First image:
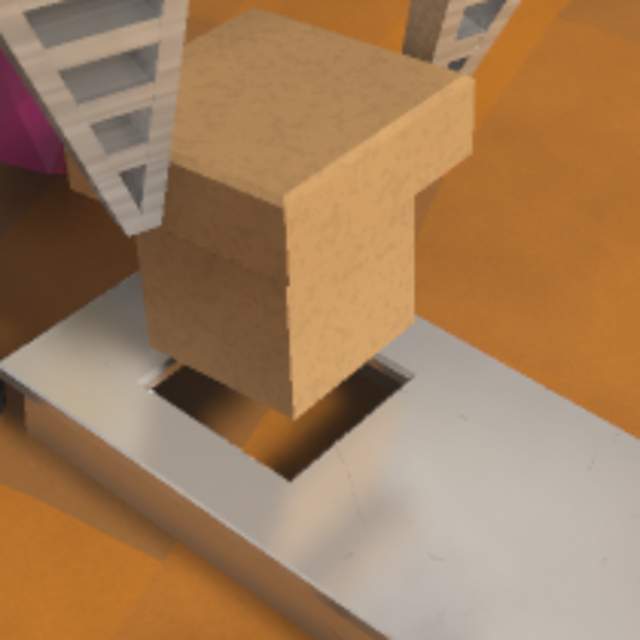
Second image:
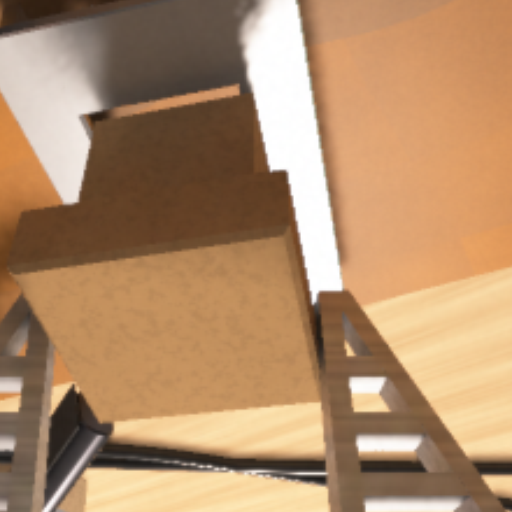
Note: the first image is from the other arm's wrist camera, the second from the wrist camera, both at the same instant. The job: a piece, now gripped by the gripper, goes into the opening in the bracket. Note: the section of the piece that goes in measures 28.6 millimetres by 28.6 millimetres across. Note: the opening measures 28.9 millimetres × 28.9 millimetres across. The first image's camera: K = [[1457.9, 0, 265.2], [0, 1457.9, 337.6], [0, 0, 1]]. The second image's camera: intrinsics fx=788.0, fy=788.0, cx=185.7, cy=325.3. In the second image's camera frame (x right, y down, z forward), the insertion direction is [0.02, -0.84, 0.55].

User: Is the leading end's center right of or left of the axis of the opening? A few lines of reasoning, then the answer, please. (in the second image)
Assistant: Leading end at (192, 167), opening at (179, 160)
Gap along the axis ≈ 4.5 mm
Pushed straight in, it lands at (193, 150)
Its miss has a component of 13.2 px right
Scale that way ≈ 5.21 px/mm
Offset = 13.2 / 5.21 = 2.5 mm
Answer: Right
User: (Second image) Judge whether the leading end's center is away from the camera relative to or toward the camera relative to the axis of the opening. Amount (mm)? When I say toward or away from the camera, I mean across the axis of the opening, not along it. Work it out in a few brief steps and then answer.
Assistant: The second image: leading end at (192, 167), opening at (179, 160)
The first image: leading end at (282, 340), opening at (277, 378)
Let g be the gap along the axis, d the offset away from the second image's camera, and s the offset to the right in the second image
s ≈ 2.5 mm
In the second image it looks 1.2 mm out along the axis: 0.7 g + 0.71 d - 0.01 s = 1.2
In the first image it looks 5.8 mm out along the axis: 0.72 g - 0.56 d + 0.4 s = 5.8
Solving: g = 4.5 mm, d = -2.7 mm
Answer: Toward, 2.7 mm
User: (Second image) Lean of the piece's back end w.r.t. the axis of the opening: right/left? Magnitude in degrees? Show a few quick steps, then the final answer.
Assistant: Leading end at (192, 167)
30 mm back along its center line: (183, 283)
If it were straight, that would be at (189, 297)
The difference has a component of 6.1 px left
At about 6.07 px/mm, that's 6.1 / 6.07 = 1.0 mm
Its back end leans asin(1.0 / 30) = 2° that way, so its leading end points right
Answer: Left, 2°
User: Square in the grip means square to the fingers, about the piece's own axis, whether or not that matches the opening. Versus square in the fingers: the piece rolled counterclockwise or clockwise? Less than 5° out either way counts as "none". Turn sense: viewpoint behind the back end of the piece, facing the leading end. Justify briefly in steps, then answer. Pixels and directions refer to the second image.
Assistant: Across its leading end, its midline runs from (126, 178) to (261, 155)
Square in the fingers, that would run from (123, 165) to (262, 169)
So it's rolled about 14° counterclockwise
Answer: Counterclockwise
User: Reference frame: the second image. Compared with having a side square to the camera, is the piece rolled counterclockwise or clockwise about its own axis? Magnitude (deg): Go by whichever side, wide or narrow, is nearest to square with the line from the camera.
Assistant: Counterclockwise, 17°
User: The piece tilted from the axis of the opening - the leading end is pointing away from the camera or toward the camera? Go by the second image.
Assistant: Away
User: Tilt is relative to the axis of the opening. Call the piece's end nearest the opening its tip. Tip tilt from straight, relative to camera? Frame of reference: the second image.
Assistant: 7° away from the camera.
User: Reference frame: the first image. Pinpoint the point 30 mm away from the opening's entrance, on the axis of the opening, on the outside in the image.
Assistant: (286, 222)
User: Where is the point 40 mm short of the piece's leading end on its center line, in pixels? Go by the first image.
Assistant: (268, 107)
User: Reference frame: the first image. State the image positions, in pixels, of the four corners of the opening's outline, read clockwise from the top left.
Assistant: (143, 381), (267, 292), (409, 375), (289, 477)
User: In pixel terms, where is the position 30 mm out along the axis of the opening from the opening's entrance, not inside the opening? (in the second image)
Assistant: (174, 285)
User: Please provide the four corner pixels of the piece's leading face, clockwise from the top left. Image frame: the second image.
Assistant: (104, 122), (248, 95), (273, 208), (145, 228)
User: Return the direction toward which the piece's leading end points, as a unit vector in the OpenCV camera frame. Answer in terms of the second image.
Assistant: [0.05, -0.76, 0.65]
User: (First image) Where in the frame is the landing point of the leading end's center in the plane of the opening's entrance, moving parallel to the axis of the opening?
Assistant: (281, 362)
